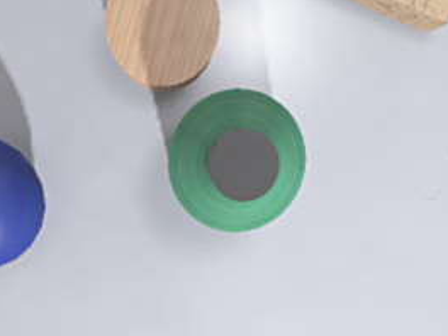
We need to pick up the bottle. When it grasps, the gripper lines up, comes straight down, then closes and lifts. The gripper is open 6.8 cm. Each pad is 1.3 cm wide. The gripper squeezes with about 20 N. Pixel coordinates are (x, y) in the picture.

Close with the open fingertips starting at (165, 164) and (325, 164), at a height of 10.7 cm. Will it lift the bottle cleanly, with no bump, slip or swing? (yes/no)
yes
